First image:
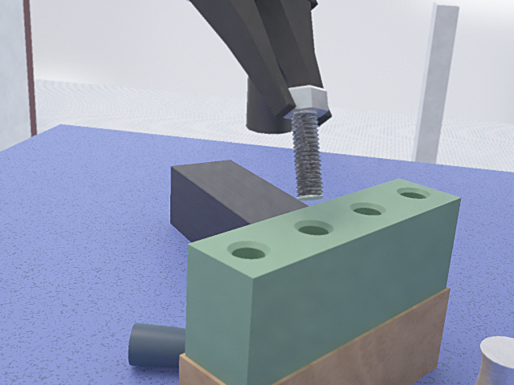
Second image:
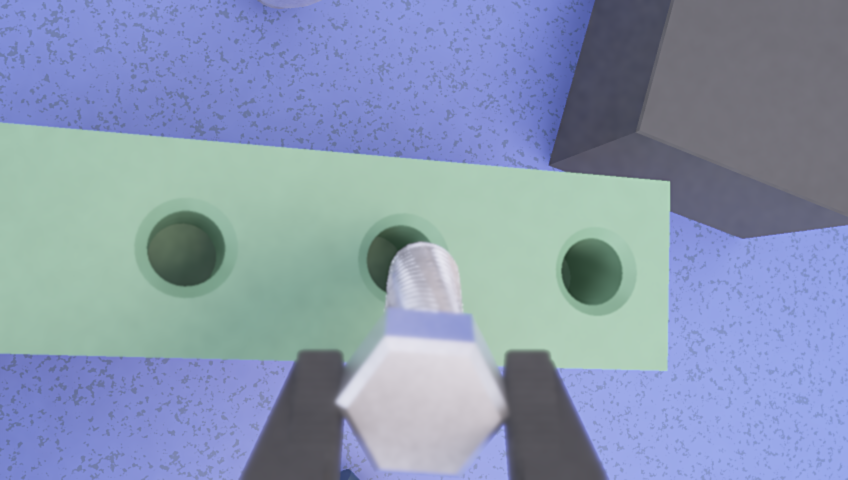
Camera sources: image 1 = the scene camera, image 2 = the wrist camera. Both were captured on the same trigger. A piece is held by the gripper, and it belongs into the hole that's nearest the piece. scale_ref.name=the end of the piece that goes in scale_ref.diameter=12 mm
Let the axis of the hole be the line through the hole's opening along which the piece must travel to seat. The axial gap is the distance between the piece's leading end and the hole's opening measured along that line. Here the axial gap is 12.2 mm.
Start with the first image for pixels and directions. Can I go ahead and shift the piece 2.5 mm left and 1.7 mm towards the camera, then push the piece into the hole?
Not yet. That move goes the wrong way. Swing the piece's rear end 9 degrees right and 27 degrees towards the camera, pivoting on its tip. Shift the piece 2.5 mm right and 1.7 mm towards the camera. Then push it straight in.
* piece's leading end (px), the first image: (310, 198)
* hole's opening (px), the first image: (313, 227)
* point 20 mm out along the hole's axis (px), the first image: (317, 183)
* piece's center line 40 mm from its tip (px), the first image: (303, 108)
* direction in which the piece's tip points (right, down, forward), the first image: [0.06, 0.99, -0.14]
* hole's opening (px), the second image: (404, 260)
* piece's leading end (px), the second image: (423, 274)
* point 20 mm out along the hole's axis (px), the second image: (436, 253)
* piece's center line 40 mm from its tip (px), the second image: (423, 385)
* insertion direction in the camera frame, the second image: [-0.28, 0.08, 0.96]
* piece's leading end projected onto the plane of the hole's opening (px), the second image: (405, 276)
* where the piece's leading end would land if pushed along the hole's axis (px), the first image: (308, 225)
